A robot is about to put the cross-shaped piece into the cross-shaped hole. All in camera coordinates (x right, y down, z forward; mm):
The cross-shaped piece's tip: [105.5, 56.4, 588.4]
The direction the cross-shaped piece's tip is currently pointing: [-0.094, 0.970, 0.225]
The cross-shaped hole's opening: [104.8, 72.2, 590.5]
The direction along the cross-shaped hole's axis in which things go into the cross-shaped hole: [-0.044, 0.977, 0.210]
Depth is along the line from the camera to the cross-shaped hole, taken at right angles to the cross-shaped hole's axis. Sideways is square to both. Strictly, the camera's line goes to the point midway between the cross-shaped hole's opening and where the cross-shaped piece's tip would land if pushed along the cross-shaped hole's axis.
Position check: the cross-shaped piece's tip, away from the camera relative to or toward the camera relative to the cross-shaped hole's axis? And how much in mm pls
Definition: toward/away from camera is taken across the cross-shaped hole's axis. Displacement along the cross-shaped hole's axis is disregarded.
away, 1.3 mm

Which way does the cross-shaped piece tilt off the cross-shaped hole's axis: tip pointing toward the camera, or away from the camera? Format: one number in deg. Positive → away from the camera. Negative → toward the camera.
0.3

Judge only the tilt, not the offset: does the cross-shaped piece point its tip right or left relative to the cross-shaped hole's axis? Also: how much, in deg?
left, 2.9 degrees
